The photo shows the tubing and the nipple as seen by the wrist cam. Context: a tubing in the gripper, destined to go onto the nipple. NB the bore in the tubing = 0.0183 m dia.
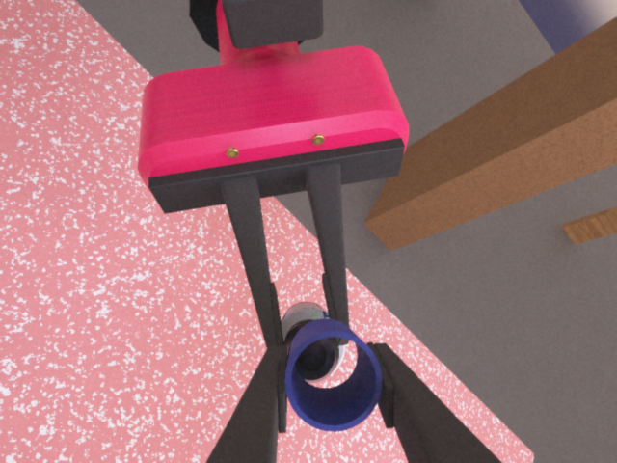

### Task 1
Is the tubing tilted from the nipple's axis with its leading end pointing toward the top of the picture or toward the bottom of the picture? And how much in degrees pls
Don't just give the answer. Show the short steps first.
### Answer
Leading end at (325, 355)
30 mm back along its center line: (333, 379)
If it were straight, that would be at (334, 377)
The difference has a component of 2.2 px toward the bottom of the picture
At about 4.81 px/mm, that's 2.2 / 4.81 = 0.5 mm
Its tail end leans asin(0.5 / 30) = 1° that way, so its leading end points toward the top of the picture
Final answer: 1 deg up
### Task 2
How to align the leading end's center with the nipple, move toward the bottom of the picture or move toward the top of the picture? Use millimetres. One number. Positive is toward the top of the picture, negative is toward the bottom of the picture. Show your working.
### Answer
Leading end at (325, 355), nipple at (311, 356)
Gap along the axis ≈ 3.5 mm
Pushed straight on, it lands at (324, 353)
Its miss has a component of 2.8 px toward the top of the picture
Scale that way ≈ 3.48 px/mm
Offset = 2.8 / 3.48 = 0.8 mm
Final answer: -0.8
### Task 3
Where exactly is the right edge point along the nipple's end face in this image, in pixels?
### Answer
(334, 355)
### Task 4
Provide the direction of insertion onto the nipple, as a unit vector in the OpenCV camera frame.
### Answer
[-0.04, 0.14, 0.99]
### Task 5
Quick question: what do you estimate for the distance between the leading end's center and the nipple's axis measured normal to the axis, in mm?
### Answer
4.1
